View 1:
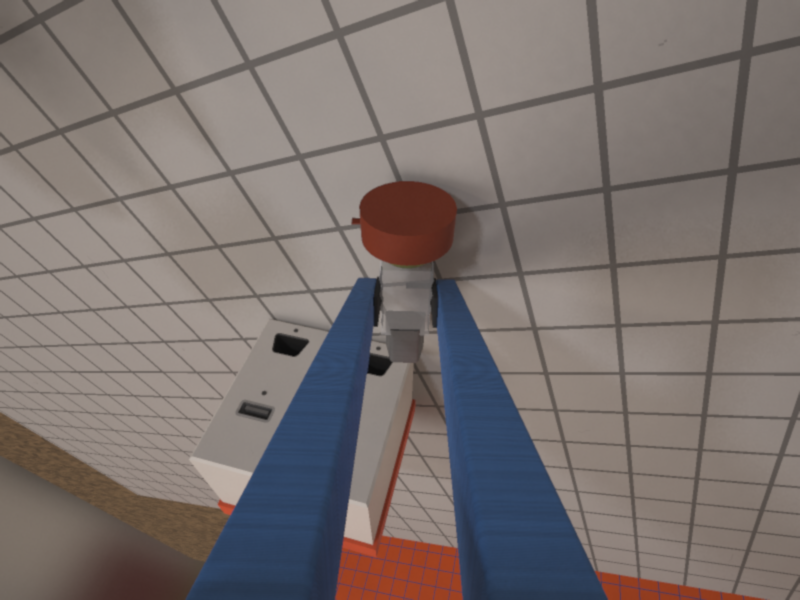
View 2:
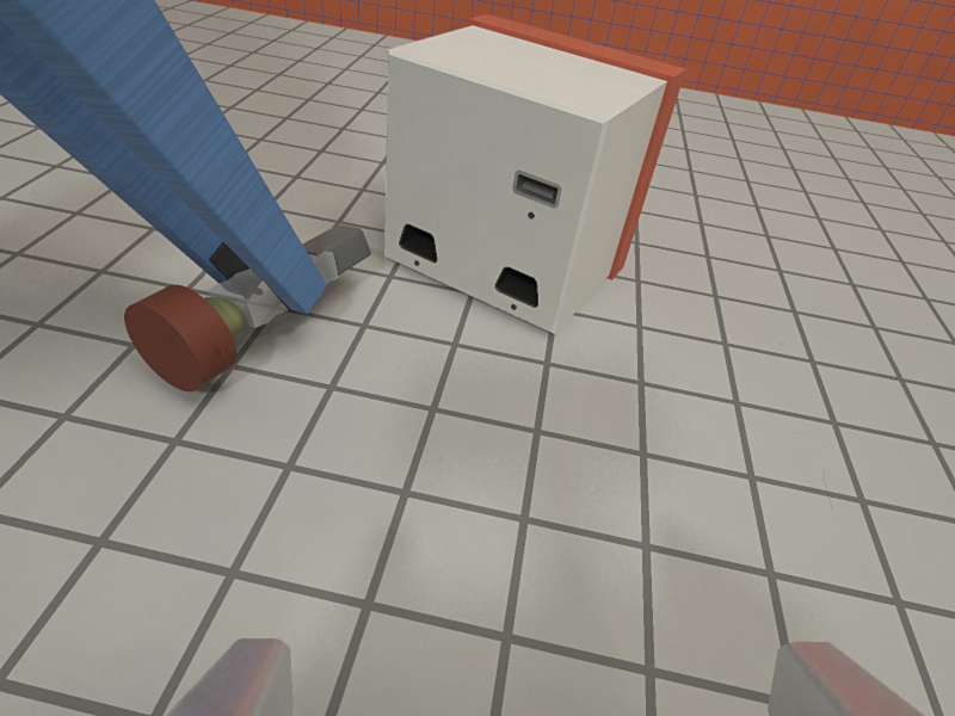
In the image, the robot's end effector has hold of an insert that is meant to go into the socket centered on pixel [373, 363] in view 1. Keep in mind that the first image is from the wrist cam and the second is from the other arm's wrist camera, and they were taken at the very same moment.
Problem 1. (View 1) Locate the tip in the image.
[404, 353]

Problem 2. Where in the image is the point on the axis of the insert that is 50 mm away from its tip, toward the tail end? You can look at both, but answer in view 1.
[406, 259]

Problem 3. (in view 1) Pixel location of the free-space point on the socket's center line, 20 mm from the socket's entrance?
[371, 335]

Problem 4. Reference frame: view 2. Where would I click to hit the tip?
[352, 239]

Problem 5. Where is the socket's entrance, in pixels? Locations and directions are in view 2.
[418, 242]

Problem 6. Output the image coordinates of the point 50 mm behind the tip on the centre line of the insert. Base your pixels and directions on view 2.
[227, 311]

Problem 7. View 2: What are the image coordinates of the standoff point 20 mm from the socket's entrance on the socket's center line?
[380, 267]

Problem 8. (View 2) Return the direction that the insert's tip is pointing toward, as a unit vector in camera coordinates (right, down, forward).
[0.52, -0.51, 0.68]

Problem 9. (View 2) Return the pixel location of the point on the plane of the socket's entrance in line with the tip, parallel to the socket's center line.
[384, 220]

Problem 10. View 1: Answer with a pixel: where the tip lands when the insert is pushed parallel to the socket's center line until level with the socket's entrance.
[404, 376]

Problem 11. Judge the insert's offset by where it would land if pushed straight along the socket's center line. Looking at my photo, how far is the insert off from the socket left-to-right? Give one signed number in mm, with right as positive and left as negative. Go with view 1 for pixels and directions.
+12.8 mm

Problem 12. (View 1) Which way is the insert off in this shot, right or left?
It's off to the right.

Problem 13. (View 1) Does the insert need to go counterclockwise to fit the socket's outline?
No

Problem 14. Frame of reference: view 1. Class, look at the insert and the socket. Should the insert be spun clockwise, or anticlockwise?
clockwise

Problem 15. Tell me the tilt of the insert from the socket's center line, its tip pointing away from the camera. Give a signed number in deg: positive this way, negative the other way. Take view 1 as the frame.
0

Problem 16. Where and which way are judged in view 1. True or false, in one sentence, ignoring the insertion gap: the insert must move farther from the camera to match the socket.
True, it must move farther from the camera.
